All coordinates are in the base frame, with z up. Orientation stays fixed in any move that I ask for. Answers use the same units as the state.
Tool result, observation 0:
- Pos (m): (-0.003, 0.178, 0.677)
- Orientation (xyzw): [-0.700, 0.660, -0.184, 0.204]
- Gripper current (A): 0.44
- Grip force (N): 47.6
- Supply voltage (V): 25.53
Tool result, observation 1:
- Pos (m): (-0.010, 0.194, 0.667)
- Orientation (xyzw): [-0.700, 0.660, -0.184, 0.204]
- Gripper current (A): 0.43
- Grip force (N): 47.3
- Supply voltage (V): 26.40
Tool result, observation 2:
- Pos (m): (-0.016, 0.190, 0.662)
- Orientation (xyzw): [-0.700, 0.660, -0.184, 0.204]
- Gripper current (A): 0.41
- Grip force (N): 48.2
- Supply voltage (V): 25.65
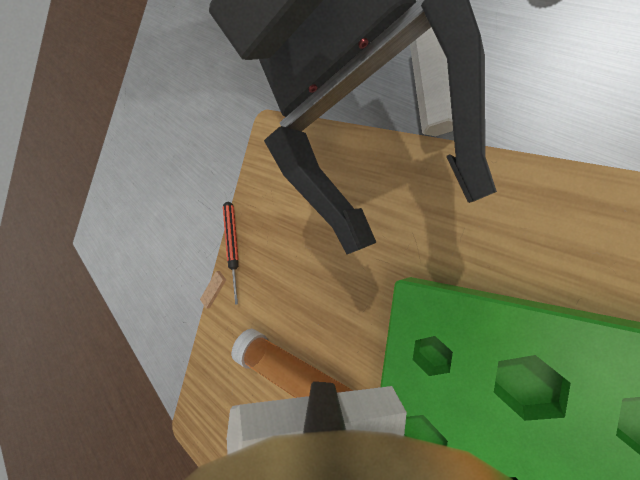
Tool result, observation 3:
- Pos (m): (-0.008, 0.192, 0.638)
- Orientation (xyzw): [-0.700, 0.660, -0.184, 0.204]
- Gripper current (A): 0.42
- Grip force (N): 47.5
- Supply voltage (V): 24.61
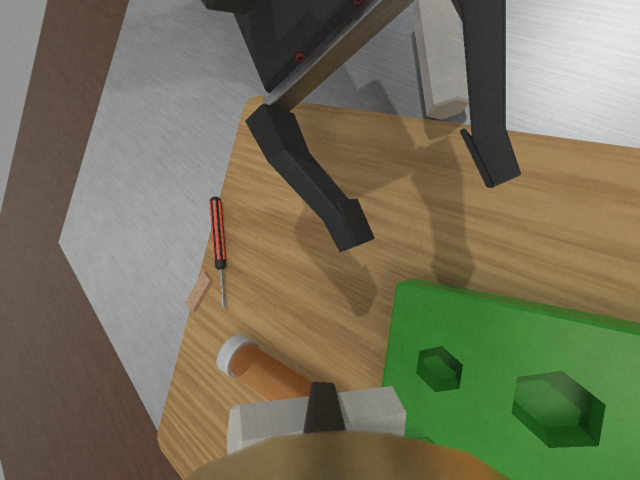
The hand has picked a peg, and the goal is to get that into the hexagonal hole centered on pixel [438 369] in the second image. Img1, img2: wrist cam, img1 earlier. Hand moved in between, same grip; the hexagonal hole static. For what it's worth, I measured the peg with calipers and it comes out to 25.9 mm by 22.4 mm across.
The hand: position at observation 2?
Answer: (-0.016, 0.190, 0.662)
